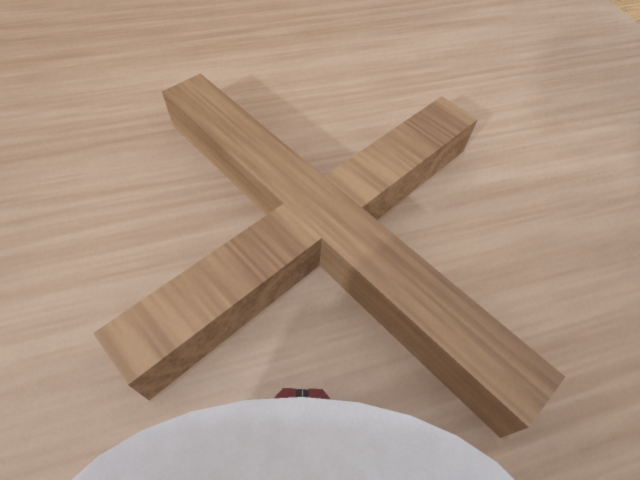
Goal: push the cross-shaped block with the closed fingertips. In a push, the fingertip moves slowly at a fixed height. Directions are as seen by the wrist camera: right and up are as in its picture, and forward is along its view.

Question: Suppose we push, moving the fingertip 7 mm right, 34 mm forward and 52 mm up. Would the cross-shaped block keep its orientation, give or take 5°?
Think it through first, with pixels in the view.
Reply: The push goes from (302, 396) to (326, 209).
In the view, it goes mostly up.
The center of mass is at (321, 220). Projected to the push's height, it's at (321, 228).
The push's line passes through the center of mass.
Pushing up, through the center of mass, slides it with almost no turn.
Answer: Yes.
